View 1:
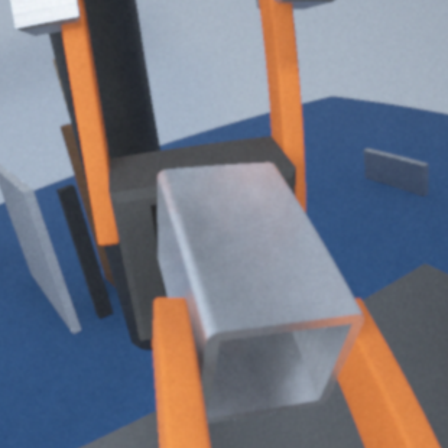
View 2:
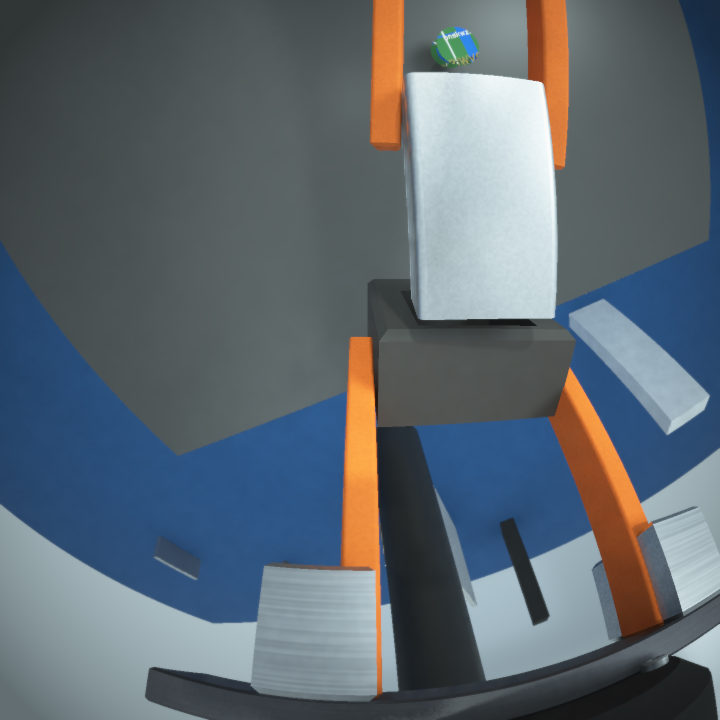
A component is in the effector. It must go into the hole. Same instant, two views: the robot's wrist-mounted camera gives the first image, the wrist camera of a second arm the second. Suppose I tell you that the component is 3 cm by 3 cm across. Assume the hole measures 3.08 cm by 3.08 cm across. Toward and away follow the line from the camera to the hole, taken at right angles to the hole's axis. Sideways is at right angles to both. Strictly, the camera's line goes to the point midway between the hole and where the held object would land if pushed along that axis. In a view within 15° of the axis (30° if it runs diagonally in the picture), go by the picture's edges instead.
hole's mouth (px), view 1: (212, 244)
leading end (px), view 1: (215, 215)
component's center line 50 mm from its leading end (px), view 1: (275, 371)
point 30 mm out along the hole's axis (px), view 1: (235, 315)
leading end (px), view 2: (475, 305)
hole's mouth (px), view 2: (462, 305)
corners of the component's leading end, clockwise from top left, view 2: (410, 296), (513, 295), (558, 318), (418, 320)
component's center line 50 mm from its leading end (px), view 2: (464, 102)
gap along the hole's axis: 3.8 mm
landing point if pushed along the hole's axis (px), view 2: (473, 319)
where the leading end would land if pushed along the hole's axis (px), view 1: (212, 208)
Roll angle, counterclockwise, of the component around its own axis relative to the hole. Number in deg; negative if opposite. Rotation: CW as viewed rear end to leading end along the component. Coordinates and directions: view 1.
-6
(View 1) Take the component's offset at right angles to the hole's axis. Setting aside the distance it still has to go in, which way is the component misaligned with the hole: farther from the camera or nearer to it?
Nearer
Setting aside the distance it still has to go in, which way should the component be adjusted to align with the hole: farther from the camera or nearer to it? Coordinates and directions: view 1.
Farther
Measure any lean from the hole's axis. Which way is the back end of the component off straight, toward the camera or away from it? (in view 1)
Away from the camera, by 8°.
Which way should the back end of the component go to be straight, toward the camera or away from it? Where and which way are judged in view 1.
Toward the camera, by 8°.
